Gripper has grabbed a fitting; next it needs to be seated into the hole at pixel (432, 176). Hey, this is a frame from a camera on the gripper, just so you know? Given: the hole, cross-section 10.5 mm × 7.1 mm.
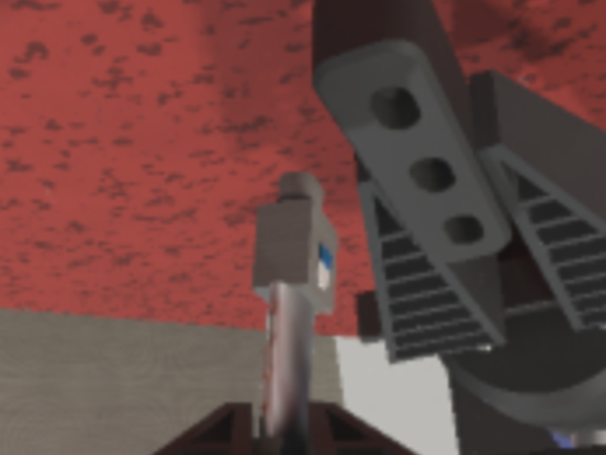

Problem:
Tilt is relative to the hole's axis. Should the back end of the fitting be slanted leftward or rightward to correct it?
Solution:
It should be slanted rightward.
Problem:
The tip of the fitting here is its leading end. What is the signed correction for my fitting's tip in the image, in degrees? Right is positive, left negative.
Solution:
-4°
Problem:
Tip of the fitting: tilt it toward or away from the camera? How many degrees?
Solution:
Away, 8°
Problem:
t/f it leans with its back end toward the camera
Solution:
false
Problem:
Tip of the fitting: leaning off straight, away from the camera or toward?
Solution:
Toward
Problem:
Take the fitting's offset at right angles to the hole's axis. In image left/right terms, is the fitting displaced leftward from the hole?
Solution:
Yes
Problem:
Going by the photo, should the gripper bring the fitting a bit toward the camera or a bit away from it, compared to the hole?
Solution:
A bit away from the camera, 10.5 mm.
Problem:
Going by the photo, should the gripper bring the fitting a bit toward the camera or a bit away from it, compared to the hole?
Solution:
A bit away from the camera, 10.5 mm.
